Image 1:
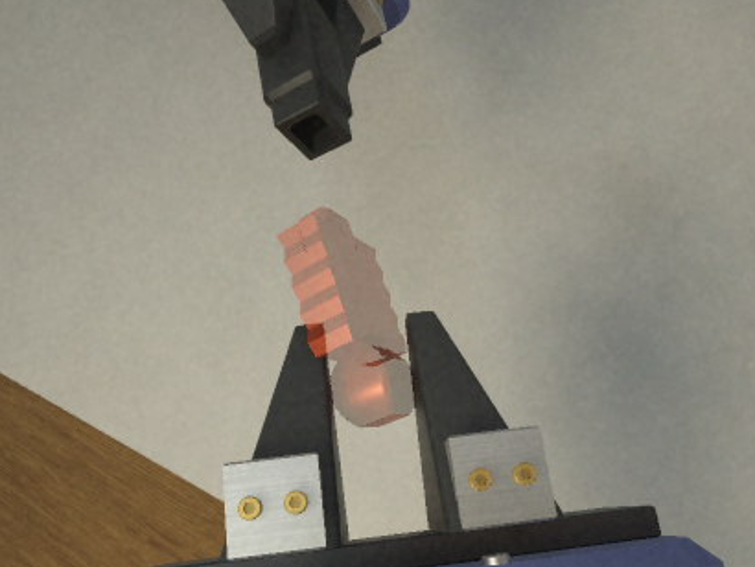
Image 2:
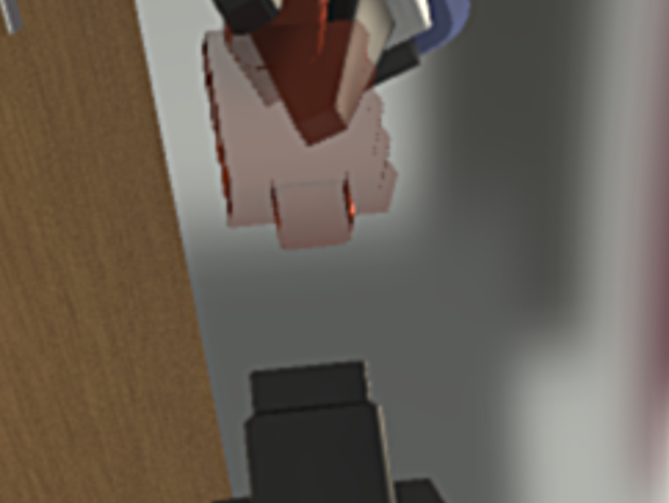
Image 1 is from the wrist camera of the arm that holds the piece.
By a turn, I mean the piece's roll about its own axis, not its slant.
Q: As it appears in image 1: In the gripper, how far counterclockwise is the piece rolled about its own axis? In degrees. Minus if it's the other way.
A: +30
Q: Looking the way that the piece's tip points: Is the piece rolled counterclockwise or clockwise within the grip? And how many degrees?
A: counterclockwise, 30 degrees
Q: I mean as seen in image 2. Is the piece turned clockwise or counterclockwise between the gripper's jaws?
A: clockwise
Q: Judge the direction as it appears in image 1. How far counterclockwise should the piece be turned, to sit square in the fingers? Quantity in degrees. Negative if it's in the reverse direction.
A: -30
